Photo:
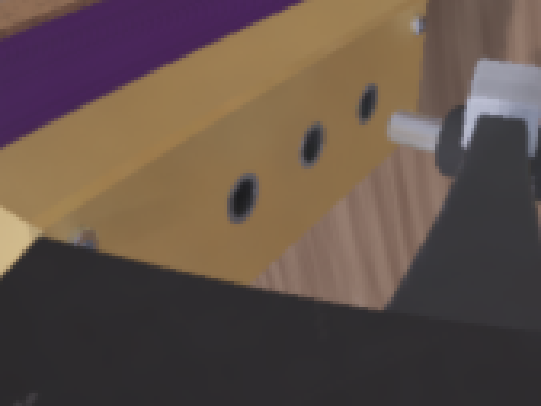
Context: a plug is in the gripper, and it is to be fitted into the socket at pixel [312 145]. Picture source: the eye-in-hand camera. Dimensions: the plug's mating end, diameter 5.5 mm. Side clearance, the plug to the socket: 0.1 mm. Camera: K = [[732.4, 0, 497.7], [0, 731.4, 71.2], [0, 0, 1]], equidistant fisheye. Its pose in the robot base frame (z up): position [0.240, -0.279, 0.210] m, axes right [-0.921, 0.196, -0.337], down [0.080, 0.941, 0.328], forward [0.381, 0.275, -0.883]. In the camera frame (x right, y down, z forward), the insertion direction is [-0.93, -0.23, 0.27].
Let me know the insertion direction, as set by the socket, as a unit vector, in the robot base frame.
[0.95, -0.33, 0.00]
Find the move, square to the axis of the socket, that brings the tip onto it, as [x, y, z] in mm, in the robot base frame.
[1.4, 4.1, 6.5]
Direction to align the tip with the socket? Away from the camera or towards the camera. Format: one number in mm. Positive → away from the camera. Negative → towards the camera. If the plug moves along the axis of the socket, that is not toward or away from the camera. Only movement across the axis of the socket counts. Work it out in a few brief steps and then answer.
Tip at x=393, y=124, socket at x=312, y=145
Gap along the axis ≈ 11.3 mm
Pushed straight in, it lands at x=333, y=106
Its miss has a component of 9.2 px away from the camera
Scale that way ≈ 2.82 px/mm
Offset = 9.2 / 2.82 = 3.3 mm
=> -3.3
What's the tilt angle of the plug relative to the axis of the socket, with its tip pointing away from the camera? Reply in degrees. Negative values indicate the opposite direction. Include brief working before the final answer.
Tip at x=393, y=124
20 mm back along its center line: x=506, y=154
If it were straight, that would be at x=510, y=157
The difference has a component of 3.9 px towards the camera
At about 1.53 px/mm, that's 3.9 / 1.53 = 2.5 mm
Its back end leans asin(2.5 / 20) = 7° that way, so its tip points away from the camera
=> 7
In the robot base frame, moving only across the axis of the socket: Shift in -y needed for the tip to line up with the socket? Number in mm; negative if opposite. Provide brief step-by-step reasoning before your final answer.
Move down in the image ≈ 7.1 mm, along [0.28, 0.80, 0.53]
Move away from the camera ≈ -3.3 mm, along [0.17, 0.50, -0.85]
y: 7.1 × 0.8 + -3.3 × 0.5 = 4.0 mm
=> -4.0
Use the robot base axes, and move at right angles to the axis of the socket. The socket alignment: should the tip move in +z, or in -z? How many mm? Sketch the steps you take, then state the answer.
Move down in the image ≈ 7.1 mm, along [0.28, 0.80, 0.53]
Move away from the camera ≈ -3.3 mm, along [0.17, 0.50, -0.85]
z: 7.1 × 0.53 + -3.3 × -0.85 = 6.6 mm
=> +z, 6.6 mm
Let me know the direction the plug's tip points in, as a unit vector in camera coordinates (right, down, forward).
[-0.90, -0.20, 0.39]
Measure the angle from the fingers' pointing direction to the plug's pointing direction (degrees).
68°
